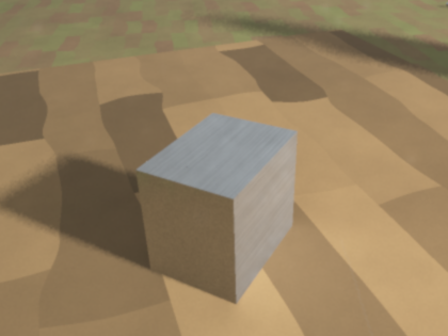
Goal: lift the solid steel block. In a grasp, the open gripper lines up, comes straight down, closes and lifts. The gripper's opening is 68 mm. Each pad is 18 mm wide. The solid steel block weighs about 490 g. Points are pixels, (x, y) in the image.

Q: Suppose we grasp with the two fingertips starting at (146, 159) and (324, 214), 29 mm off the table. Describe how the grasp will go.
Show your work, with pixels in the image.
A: Way in: clear.
The fingers overlap it by 12 mm from their tips.
Width at the pads: 34 mm
Once gripped, the pads press on it head-on.
Weight: about 490 g
Center of mass: (223, 201), 2 mm horizontally from the middle of where it's gripped
The pads can hold that.
Answer: It's held firmly, and lifts cleanly.
